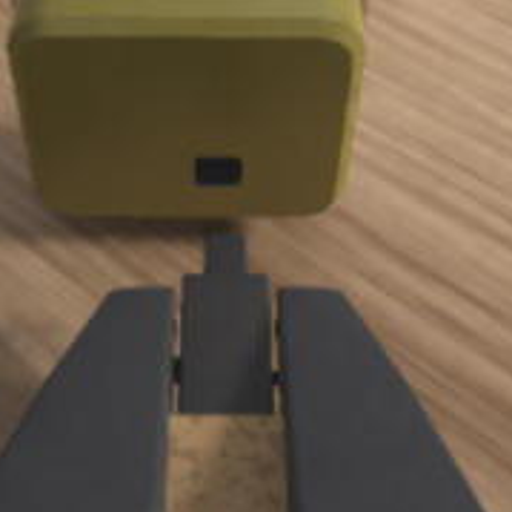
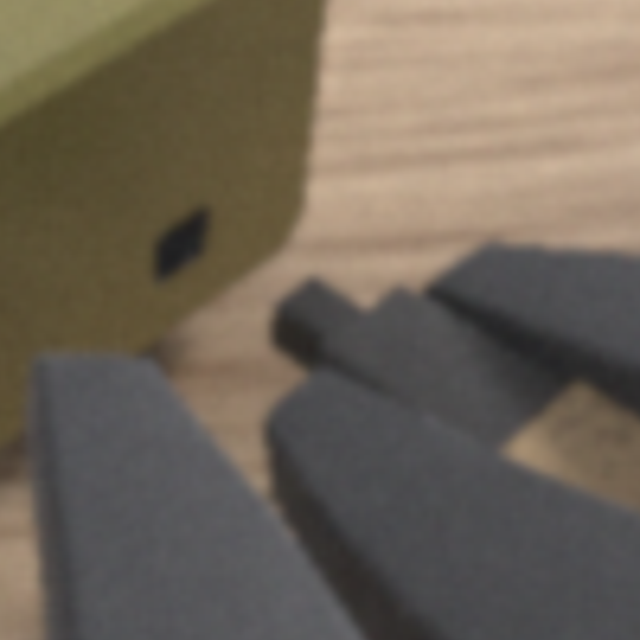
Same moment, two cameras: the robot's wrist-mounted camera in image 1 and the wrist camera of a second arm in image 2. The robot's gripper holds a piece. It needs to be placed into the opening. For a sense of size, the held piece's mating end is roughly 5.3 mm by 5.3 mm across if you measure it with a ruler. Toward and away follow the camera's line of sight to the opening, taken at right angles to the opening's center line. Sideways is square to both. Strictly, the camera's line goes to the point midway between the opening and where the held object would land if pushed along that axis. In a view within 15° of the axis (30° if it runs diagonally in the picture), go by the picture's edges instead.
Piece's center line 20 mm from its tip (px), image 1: x=226, y=402
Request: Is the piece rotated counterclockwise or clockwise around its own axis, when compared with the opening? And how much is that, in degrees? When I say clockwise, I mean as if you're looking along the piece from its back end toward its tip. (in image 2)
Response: Counterclockwise, 1°
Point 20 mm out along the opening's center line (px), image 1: x=216, y=312
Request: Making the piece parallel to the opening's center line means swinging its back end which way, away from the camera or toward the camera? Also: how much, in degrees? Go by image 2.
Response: Away, 3°
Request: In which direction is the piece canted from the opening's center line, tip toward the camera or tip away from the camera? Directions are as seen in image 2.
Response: Away
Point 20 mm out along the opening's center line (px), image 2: x=359, y=379
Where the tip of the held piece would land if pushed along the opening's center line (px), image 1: x=226, y=169
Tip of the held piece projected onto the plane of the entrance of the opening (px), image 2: x=191, y=234
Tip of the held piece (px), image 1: x=226, y=246
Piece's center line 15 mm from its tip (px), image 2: x=433, y=406
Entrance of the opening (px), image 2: x=182, y=245
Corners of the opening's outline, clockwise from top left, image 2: x=157, y=237, x=209, y=202, x=206, y=252, x=154, y=287
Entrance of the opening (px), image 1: x=217, y=172
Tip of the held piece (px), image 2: x=291, y=310
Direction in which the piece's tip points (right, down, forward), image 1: [0.00, -0.65, 0.76]
